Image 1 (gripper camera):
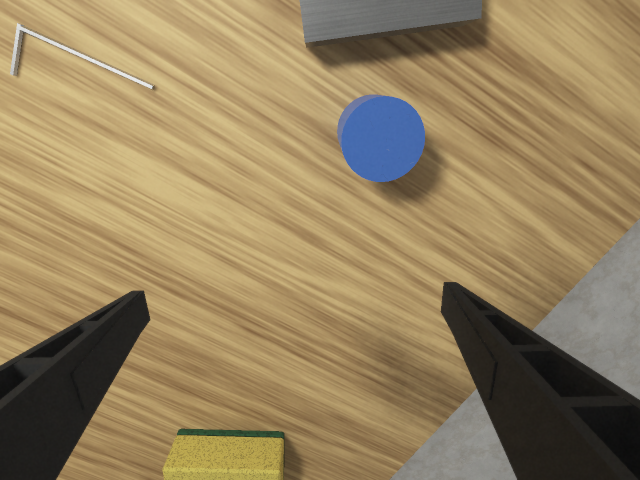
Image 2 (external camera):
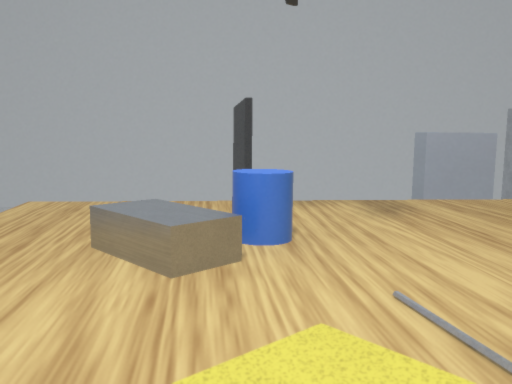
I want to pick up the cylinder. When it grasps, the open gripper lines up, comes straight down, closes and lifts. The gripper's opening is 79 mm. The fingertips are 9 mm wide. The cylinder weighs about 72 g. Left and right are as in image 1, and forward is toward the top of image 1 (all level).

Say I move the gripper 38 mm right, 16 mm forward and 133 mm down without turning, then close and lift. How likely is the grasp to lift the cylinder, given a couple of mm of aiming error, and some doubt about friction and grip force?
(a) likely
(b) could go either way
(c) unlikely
a

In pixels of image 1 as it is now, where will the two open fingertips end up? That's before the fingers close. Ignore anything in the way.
[304, 159] and [441, 154]

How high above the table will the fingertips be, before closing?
39 mm

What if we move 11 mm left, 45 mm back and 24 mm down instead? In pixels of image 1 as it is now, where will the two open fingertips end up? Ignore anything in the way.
[165, 377] and [379, 371]
